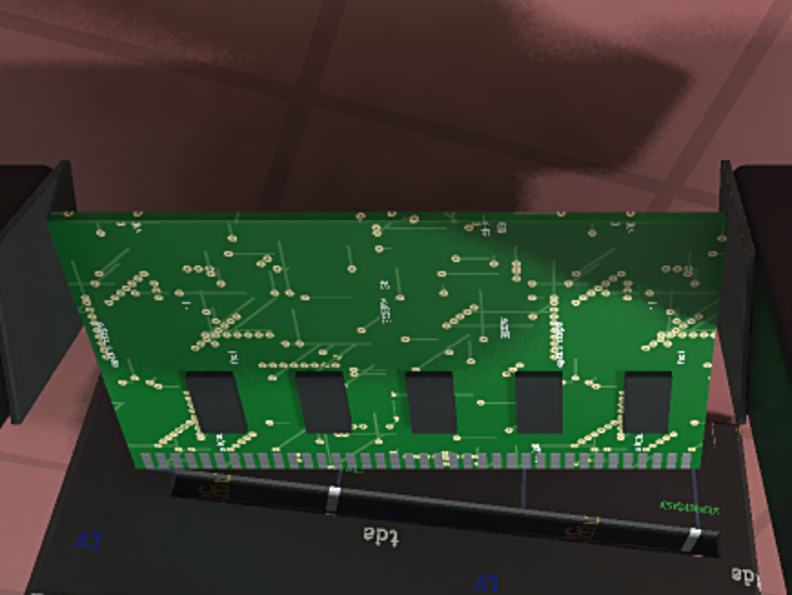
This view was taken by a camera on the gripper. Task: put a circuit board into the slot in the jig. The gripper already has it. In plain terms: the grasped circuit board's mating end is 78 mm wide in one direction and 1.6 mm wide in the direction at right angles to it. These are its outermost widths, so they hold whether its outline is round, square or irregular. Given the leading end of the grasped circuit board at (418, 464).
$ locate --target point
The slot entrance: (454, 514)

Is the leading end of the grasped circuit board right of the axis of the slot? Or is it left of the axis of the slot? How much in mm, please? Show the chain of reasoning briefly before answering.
Leading end at (418, 464), slot at (454, 514)
Gap along the axis ≈ 11.4 mm
Pushed straight in, it lands at (407, 505)
Its miss has a component of 47.2 px left
Scale that way ≈ 6.91 px/mm
Offset = 47.2 / 6.91 = 6.8 mm
Answer: 6.8 mm left
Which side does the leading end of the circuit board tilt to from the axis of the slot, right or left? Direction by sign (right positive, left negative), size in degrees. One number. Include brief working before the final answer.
Leading end at (418, 464)
50 mm back along its center line: (388, 217)
If it were straight, that would be at (480, 234)
The difference has a component of 94.1 px left
At about 8.72 px/mm, that's 94.1 / 8.72 = 10.8 mm
Its back end leans asin(10.8 / 50) = 12° that way, so its leading end points right
Answer: +12
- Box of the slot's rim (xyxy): [172, 472, 718, 555]
